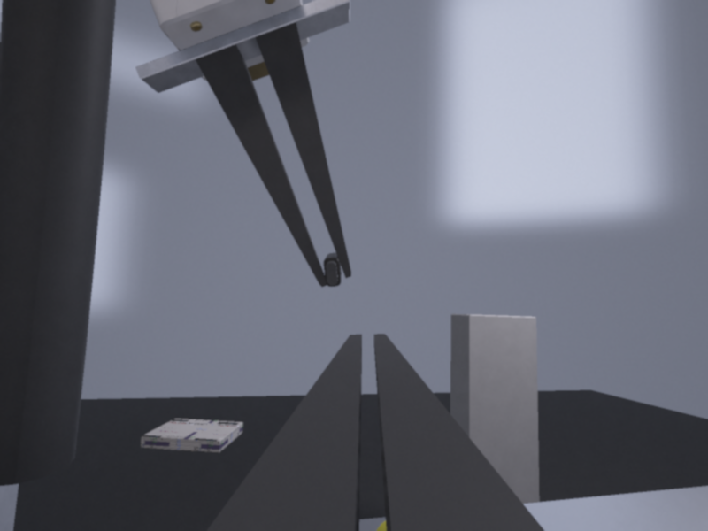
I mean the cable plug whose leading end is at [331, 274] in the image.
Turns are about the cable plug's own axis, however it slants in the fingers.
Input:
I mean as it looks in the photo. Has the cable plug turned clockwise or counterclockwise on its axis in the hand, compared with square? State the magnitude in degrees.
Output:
clockwise, 14°
